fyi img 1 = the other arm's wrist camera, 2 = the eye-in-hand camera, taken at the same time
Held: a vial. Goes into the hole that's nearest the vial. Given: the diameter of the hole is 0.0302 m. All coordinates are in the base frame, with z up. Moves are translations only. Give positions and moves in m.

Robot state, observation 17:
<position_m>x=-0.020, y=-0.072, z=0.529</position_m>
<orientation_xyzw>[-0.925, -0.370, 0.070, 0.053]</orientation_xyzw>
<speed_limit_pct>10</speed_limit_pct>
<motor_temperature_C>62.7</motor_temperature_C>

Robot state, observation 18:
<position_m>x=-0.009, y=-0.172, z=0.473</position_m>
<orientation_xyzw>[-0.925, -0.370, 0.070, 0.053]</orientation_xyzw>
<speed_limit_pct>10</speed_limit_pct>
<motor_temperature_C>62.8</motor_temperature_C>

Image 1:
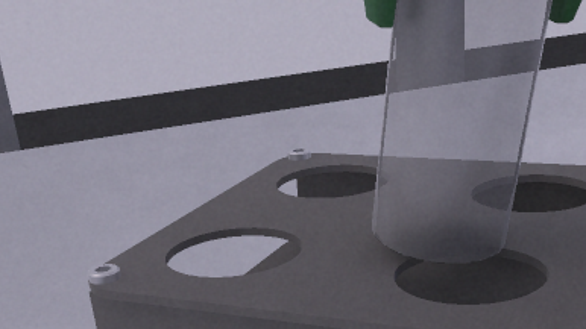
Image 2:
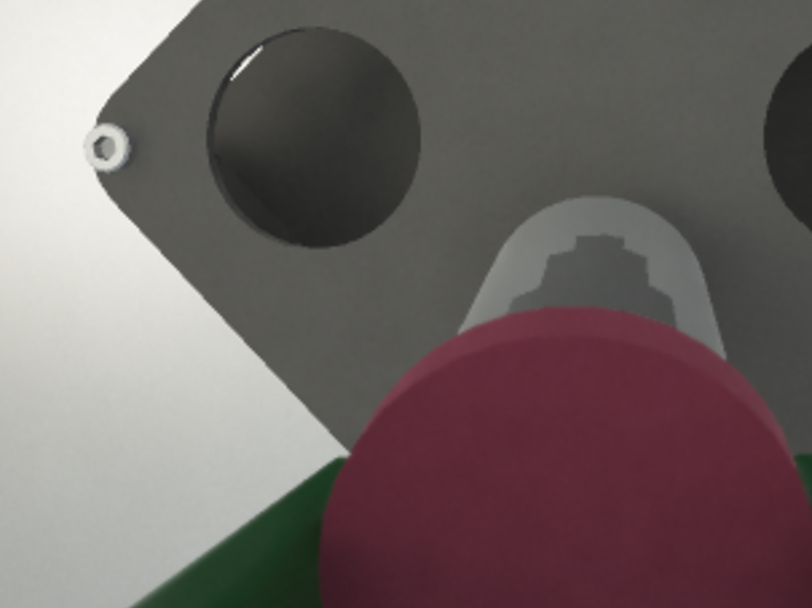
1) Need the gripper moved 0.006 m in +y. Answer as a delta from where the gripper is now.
x=0.000, y=0.006, z=0.000

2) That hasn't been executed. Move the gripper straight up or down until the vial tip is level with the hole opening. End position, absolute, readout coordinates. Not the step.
x=-0.009, y=-0.172, z=0.471
